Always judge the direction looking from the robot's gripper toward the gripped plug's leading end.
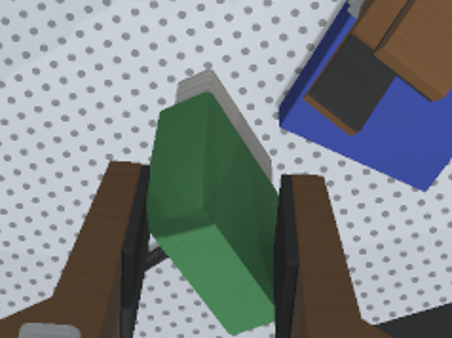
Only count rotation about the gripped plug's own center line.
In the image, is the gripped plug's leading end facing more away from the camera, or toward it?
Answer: away

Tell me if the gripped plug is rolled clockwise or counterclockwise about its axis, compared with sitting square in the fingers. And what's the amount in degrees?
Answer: 31.9° counterclockwise
